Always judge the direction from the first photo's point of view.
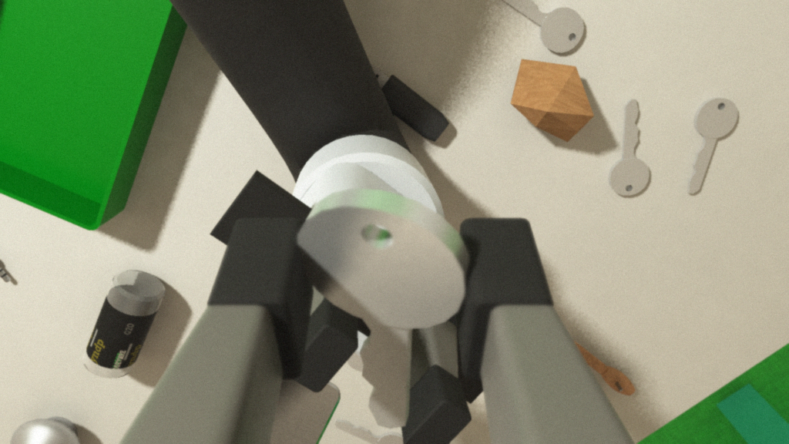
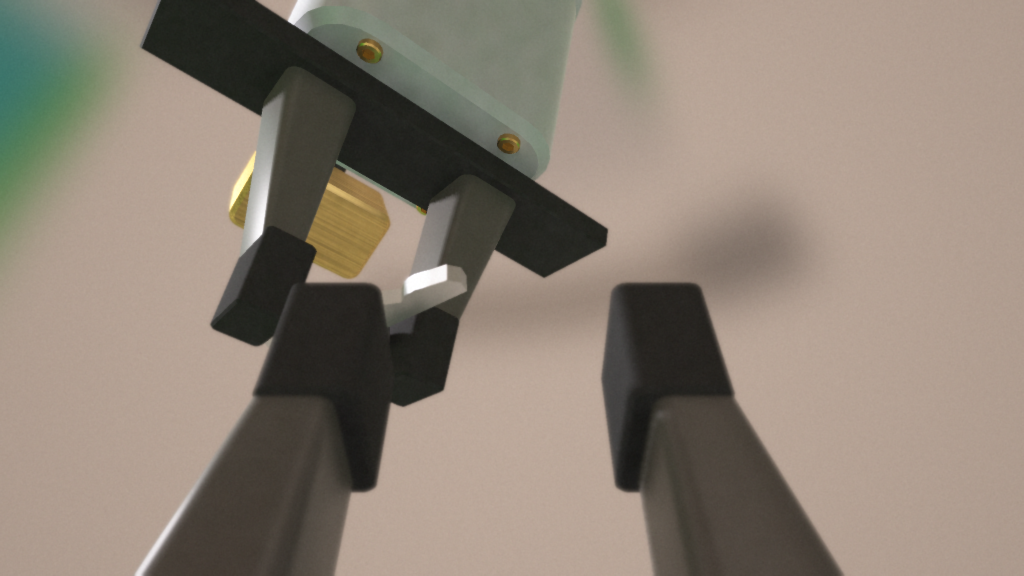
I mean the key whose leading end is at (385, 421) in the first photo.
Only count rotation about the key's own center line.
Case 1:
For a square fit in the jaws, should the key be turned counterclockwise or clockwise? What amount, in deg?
counterclockwise, 16.8°
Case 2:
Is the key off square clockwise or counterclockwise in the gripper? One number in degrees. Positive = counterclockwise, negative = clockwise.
-16.8
